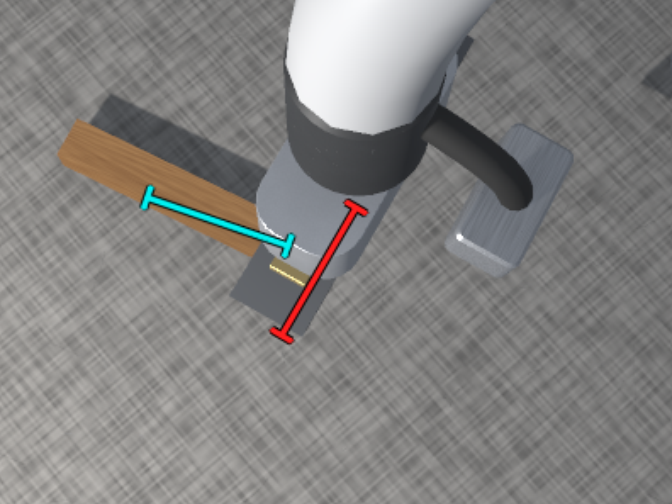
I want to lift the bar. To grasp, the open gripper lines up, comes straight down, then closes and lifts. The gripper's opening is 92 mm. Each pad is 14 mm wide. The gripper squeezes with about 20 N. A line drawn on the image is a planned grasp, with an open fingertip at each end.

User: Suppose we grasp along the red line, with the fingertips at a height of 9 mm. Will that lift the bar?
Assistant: No
